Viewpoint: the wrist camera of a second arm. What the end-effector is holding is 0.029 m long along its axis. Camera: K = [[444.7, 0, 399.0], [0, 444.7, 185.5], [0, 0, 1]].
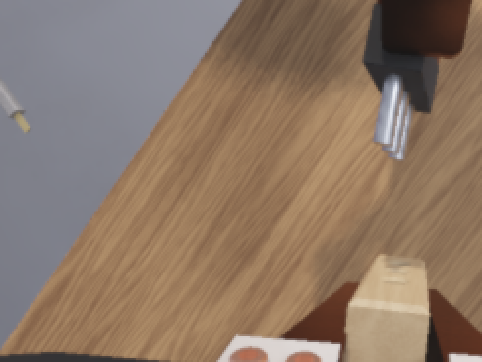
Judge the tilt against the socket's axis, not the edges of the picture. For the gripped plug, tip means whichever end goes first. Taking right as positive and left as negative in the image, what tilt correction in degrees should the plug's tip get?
4.6°
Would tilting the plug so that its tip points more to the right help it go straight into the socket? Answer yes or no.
yes
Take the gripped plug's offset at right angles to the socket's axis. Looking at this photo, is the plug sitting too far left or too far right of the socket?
It's sitting too far left.
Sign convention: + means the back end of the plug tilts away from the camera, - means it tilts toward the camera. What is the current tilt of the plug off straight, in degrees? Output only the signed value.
+3.4
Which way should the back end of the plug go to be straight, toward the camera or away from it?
Toward the camera, by 3.4°.
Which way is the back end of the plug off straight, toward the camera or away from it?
Away from the camera, by 3.4°.
